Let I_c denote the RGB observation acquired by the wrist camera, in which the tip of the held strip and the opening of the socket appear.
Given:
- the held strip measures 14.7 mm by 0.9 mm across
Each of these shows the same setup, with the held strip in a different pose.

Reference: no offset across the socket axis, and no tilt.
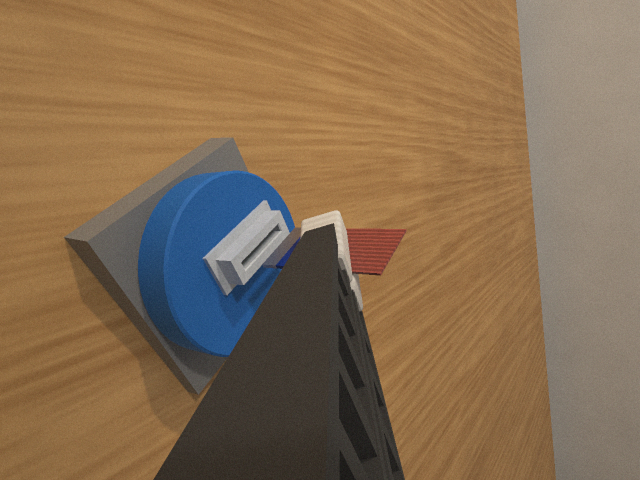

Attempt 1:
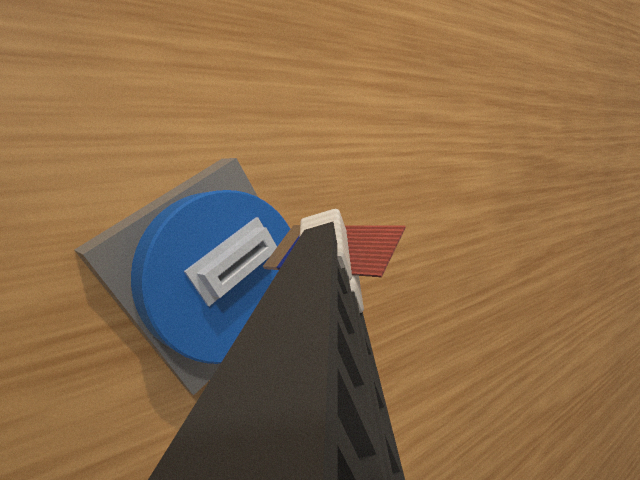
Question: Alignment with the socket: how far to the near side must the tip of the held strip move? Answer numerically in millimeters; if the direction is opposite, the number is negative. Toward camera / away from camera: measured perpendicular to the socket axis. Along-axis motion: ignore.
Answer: 1.8
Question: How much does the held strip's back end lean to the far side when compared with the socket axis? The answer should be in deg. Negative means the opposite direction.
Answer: 16
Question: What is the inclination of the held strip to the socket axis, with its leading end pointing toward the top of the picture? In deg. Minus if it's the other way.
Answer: -2
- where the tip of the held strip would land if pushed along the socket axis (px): (251, 244)
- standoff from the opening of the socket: 13.1 mm

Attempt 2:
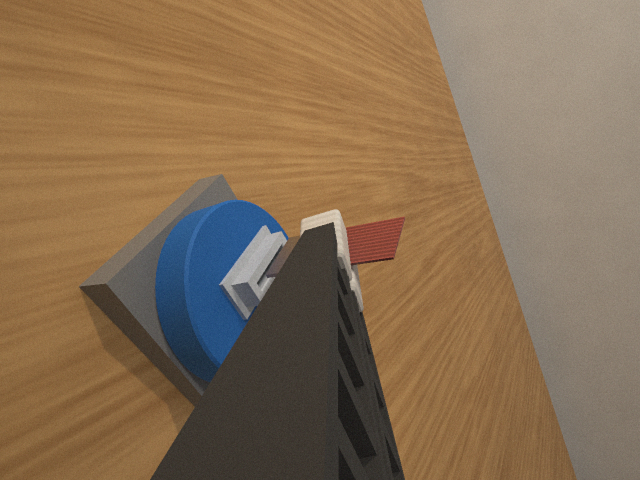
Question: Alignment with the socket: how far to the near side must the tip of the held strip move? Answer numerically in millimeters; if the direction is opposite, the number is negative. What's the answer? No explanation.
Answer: -5.0
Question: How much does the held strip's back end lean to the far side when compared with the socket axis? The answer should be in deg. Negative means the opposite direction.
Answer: 2
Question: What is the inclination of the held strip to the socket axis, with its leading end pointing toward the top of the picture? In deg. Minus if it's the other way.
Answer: 3
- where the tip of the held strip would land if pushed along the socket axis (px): (259, 261)
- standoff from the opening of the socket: 5.9 mm

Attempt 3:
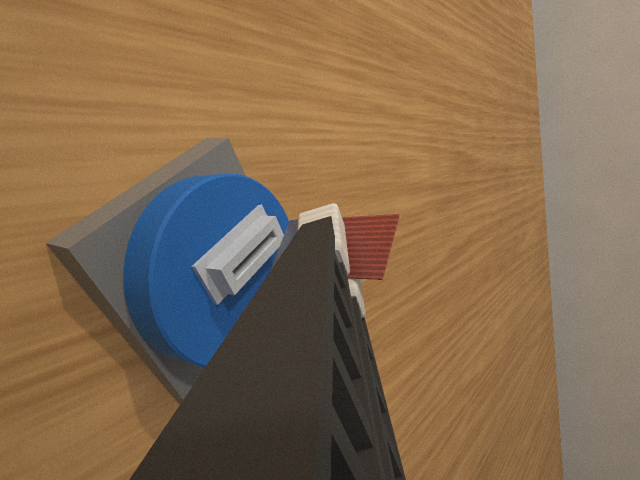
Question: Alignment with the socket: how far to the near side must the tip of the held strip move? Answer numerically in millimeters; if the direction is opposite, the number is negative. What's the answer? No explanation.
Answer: 5.1
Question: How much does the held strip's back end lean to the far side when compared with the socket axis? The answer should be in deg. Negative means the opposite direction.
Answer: -2
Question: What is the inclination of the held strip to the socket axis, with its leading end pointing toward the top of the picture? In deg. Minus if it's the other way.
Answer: -3
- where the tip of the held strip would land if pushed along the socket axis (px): (271, 246)
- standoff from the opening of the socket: 3.0 mm

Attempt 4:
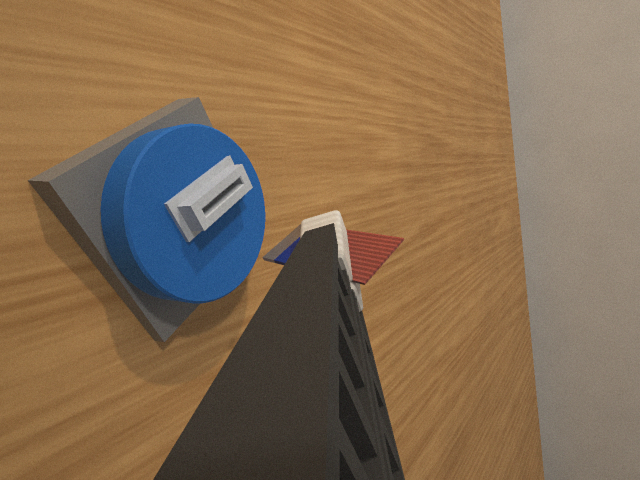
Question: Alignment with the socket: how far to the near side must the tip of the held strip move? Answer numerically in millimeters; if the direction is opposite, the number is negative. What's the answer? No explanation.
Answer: 3.4
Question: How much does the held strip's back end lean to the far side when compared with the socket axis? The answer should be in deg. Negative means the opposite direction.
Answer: -9
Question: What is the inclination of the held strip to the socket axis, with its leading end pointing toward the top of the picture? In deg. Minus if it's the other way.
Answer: 6
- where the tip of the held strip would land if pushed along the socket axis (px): (235, 239)
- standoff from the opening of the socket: 16.2 mm

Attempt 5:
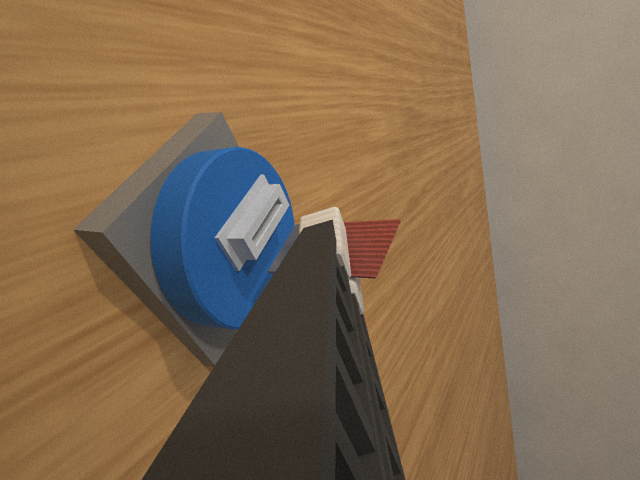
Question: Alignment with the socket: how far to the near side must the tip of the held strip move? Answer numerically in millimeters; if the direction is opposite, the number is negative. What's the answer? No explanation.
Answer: -2.3
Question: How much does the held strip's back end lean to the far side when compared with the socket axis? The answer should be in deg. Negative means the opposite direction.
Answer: -13
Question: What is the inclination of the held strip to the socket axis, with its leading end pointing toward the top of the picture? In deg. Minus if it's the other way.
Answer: -1
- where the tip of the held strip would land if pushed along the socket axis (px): (263, 248)
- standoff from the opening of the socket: 5.7 mm
